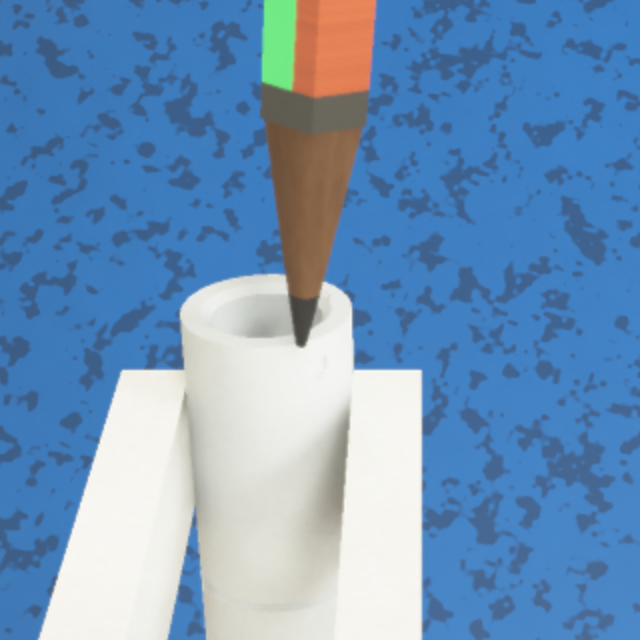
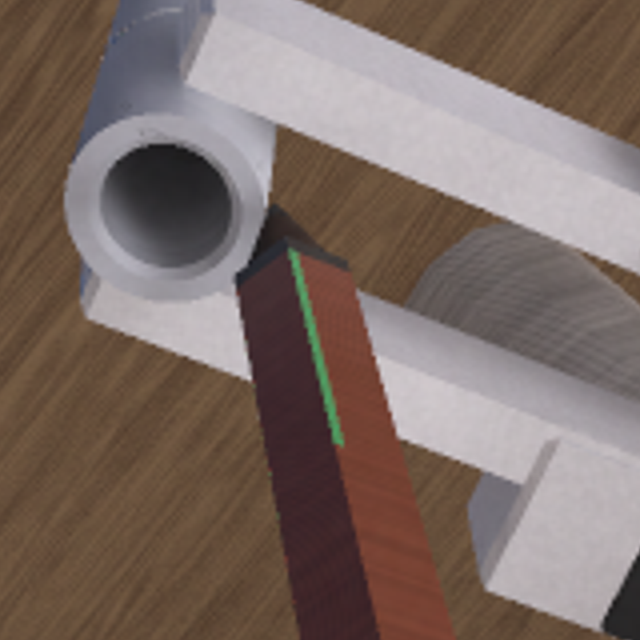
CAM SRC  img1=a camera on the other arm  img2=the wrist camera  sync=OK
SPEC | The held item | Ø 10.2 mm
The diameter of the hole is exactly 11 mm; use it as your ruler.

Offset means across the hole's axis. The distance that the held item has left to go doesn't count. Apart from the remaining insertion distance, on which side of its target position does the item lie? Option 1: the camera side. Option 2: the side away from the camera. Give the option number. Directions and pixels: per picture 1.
1

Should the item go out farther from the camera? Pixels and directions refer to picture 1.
Yes

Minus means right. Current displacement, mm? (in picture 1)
-3.1 mm

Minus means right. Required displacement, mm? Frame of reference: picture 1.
3.1 mm

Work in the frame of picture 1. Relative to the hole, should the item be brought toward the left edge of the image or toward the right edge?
It should be brought toward the left edge.

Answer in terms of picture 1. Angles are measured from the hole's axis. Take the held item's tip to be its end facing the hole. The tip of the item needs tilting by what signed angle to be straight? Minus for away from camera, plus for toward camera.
+5°

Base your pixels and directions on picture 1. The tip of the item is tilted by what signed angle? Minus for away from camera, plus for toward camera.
-5°

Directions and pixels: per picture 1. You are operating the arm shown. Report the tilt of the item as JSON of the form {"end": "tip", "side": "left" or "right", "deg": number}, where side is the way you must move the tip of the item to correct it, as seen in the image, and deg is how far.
{"end": "tip", "side": "right", "deg": 5}
